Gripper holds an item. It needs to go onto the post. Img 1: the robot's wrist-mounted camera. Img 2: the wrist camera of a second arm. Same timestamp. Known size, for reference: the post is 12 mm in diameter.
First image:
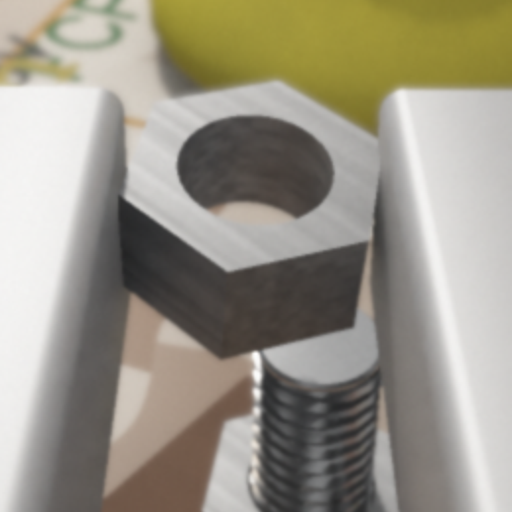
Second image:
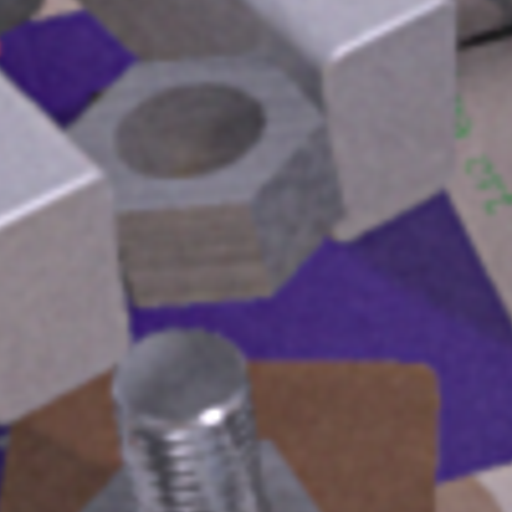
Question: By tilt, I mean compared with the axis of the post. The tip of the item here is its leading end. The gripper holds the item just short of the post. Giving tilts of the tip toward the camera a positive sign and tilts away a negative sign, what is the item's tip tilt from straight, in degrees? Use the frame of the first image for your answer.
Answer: -7°

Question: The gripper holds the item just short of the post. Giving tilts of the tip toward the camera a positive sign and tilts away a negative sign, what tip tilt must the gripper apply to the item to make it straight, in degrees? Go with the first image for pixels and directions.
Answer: +7°

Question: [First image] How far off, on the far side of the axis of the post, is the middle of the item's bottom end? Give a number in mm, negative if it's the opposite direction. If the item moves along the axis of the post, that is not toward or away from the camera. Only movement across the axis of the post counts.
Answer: -3

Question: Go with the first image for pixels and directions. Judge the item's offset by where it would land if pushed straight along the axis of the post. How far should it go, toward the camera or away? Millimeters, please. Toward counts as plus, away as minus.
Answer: -3 mm

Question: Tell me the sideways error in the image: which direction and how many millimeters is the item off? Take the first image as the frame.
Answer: Left, 7 mm
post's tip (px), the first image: (320, 338)
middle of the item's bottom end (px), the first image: (247, 256)
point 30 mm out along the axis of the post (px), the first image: (337, 50)
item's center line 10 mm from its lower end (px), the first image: (255, 168)
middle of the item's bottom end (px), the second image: (215, 228)
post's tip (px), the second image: (179, 375)
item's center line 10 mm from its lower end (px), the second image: (190, 132)
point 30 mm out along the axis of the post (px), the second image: (139, 104)
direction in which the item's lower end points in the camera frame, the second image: [0.10, 0.67, 0.74]
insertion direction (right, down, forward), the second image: [-0.02, 0.63, 0.78]
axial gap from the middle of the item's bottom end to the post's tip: 11 mm
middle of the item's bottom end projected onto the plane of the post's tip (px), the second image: (227, 323)
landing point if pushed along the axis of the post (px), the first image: (245, 356)

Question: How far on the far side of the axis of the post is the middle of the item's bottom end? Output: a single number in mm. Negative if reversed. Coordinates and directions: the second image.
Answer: 5

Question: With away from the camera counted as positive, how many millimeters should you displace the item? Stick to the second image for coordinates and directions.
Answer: -5 mm
